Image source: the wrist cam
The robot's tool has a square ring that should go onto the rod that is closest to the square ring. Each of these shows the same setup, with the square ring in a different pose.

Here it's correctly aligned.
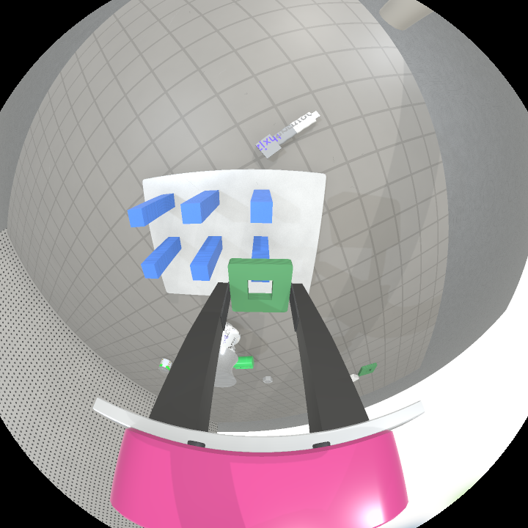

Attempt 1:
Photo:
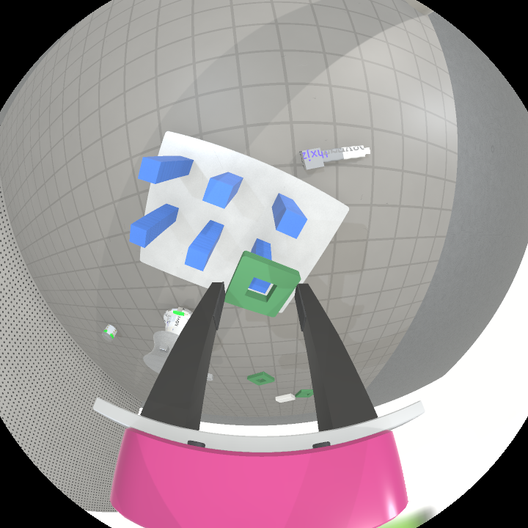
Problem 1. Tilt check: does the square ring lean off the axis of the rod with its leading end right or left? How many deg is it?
0°
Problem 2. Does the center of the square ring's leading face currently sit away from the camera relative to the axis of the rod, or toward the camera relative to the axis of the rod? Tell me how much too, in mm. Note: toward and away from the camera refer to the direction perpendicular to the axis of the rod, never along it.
0.0 mm

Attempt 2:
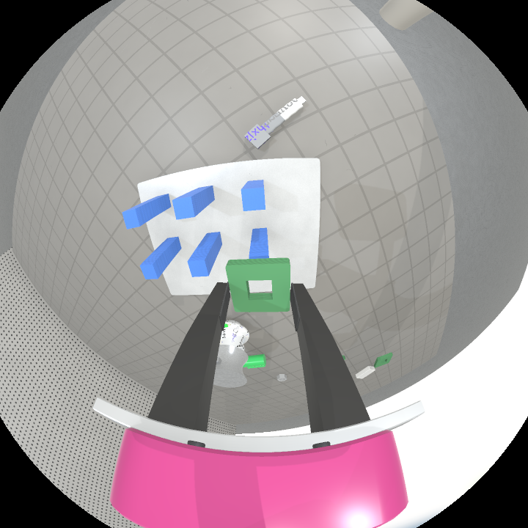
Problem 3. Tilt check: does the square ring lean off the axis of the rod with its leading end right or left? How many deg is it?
right, 3°
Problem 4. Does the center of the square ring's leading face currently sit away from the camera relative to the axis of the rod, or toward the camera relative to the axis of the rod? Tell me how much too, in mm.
away, 8.1 mm

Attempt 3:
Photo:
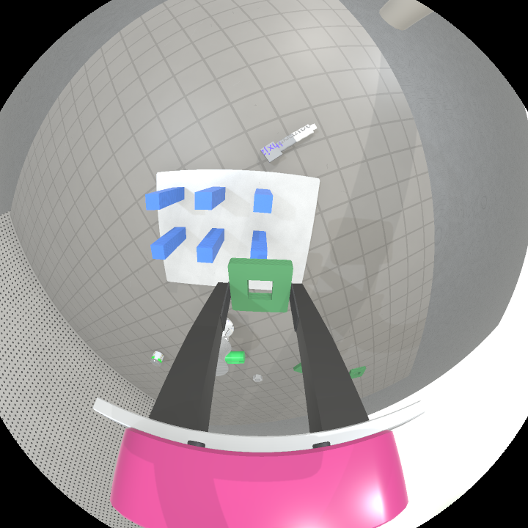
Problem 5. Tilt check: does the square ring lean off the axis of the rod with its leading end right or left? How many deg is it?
right, 3°
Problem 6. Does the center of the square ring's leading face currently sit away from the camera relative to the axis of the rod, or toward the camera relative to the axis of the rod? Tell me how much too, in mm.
away, 2.2 mm

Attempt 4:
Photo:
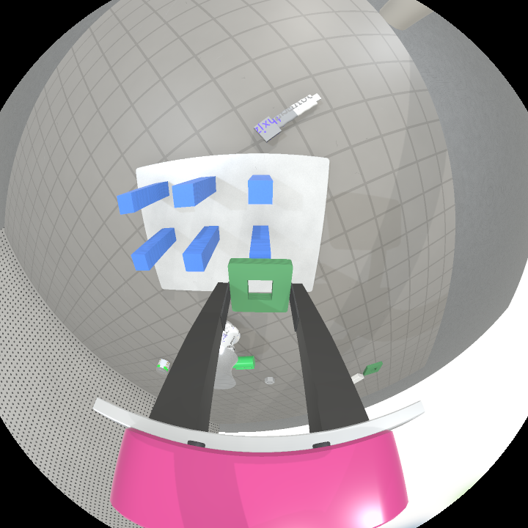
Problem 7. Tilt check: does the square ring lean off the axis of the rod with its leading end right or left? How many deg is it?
right, 1°
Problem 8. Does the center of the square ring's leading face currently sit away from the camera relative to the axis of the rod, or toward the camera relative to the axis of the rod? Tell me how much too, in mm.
away, 13.2 mm

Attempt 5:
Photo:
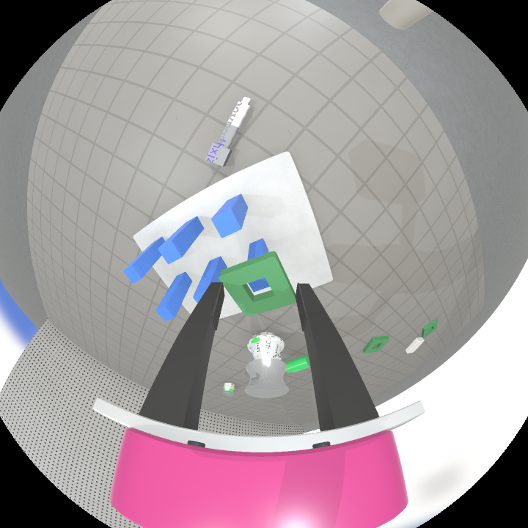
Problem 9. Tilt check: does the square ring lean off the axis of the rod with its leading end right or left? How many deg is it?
right, 3°
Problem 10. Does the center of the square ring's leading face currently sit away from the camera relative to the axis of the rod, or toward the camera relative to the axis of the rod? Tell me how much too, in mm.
toward, 0.5 mm
